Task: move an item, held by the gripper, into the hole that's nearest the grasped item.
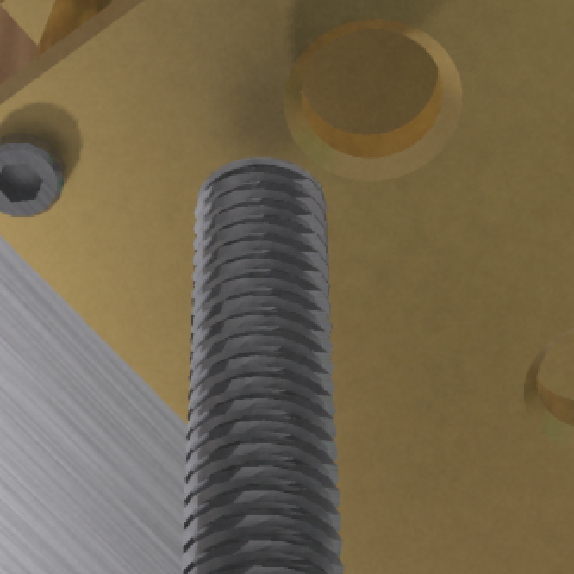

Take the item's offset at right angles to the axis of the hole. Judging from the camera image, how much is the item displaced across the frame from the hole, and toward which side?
9.1 mm toward the left

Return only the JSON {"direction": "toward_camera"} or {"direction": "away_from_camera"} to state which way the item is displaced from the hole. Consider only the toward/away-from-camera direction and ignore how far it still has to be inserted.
{"direction": "away_from_camera"}

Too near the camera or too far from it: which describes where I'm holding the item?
Too far from it.

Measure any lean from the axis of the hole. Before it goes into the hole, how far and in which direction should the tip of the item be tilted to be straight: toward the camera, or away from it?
19.1° away from the camera

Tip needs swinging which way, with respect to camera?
Away from the camera.

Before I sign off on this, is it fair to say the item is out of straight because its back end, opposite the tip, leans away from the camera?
Yes
